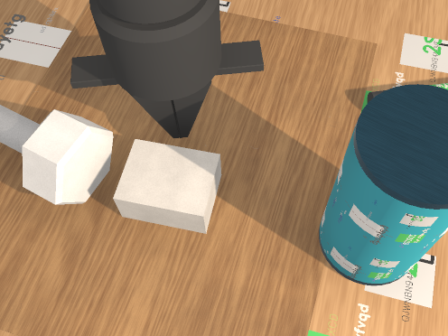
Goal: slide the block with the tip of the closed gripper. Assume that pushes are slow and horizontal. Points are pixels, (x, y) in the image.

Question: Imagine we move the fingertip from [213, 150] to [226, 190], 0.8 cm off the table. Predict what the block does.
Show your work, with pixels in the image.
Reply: In the image, it goes mostly down.
The center of mass is at [170, 186]. Projected to the push's height, it's at [171, 190].
The push's line passes right of the center of mass.
Pushing down, right of the center of mass, turns it clockwise.
Answer: It slides, and turns clockwise by about 30° (seen from above).
